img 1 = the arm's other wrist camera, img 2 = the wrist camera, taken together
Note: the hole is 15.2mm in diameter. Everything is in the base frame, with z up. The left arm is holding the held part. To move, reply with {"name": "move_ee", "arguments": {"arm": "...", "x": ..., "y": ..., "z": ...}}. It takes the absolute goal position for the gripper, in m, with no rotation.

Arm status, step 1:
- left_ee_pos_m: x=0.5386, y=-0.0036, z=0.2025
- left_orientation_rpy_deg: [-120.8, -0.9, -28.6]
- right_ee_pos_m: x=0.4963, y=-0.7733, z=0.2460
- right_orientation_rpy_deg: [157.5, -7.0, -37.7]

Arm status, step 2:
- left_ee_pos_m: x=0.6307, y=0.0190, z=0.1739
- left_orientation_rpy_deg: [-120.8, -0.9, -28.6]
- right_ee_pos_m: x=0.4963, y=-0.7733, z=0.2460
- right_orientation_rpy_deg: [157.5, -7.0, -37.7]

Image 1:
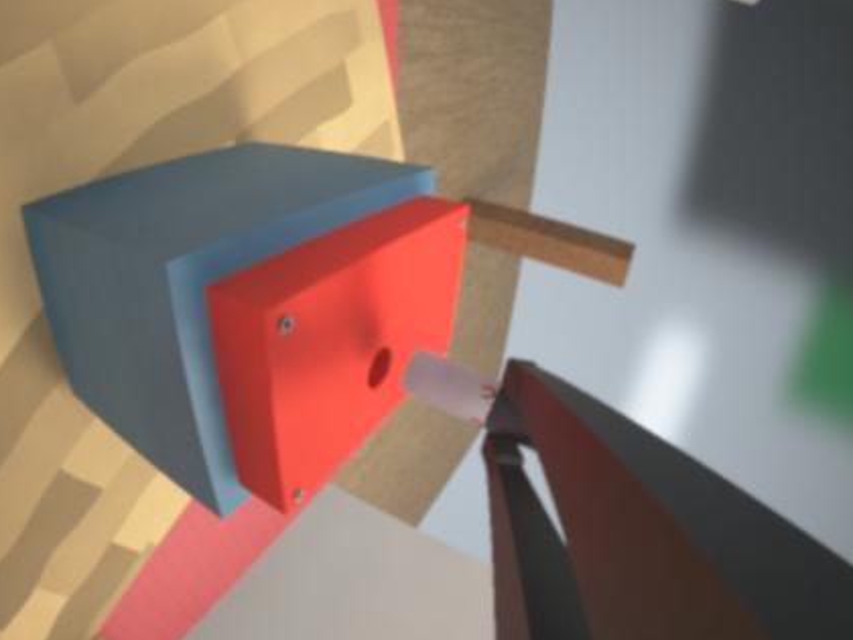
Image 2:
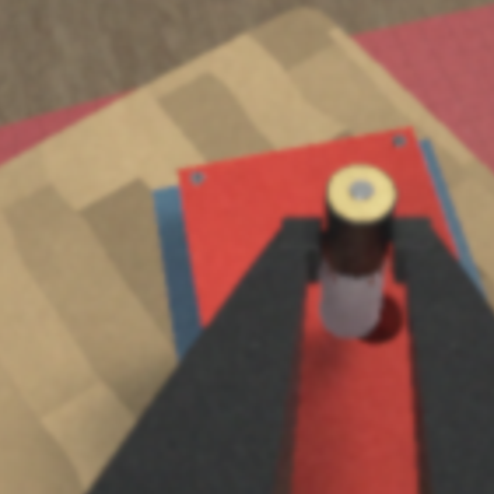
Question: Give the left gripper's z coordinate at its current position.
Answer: 0.1739
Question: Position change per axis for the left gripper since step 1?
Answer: x=0.0921, y=0.0226, z=-0.0286
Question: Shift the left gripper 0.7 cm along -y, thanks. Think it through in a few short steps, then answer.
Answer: Now at x=0.6307, y=0.0190, z=0.1739
Move by x=0.0000, y=-0.0070, z=0.0000
x: 0.6307 + 0.0000 = 0.6307
y: 0.0190 - 0.0070 = 0.0120
z: 0.1739 + 0.0000 = 0.1739
=> {"name": "move_ee", "arguments": {"arm": "left", "x": 0.6307, "y": 0.0120, "z": 0.1739}}
